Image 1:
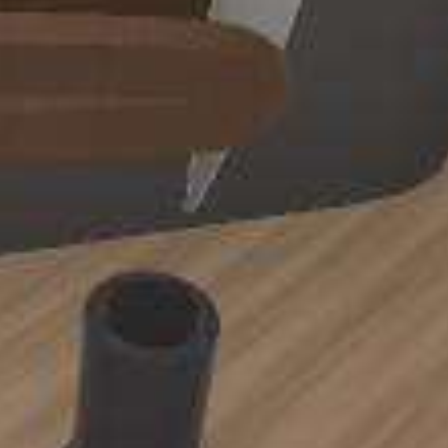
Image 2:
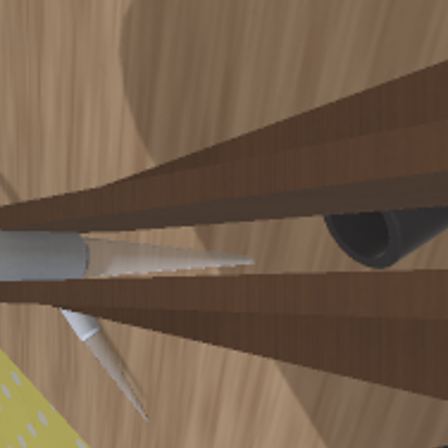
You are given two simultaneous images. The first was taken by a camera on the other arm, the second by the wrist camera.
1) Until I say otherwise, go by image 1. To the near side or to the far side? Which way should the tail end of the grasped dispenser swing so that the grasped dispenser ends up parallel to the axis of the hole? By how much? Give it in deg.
Far side, 28°

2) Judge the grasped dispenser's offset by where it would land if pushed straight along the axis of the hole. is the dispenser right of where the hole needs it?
yes

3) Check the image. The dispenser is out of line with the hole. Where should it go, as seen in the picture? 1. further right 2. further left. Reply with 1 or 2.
2

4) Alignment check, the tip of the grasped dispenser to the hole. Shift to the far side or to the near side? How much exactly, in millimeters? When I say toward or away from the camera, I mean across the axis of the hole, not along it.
Far side, 2.5 mm

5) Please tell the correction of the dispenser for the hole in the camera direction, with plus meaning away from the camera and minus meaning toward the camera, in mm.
+2.5 mm
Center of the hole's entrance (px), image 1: (151,313)
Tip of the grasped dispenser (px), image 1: (190,208)
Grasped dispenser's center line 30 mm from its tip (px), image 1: (236,61)
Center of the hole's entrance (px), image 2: (358,222)
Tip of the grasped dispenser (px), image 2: (252,259)
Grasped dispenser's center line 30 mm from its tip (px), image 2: (61,257)
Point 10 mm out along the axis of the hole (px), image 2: (308,254)
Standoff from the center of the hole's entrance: 17.4 mm
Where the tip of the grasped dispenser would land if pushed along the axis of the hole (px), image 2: (340,205)
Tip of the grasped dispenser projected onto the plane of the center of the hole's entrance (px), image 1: (174,331)

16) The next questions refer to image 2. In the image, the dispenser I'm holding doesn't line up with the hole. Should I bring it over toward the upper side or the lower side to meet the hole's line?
lower

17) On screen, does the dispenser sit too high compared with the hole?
Yes
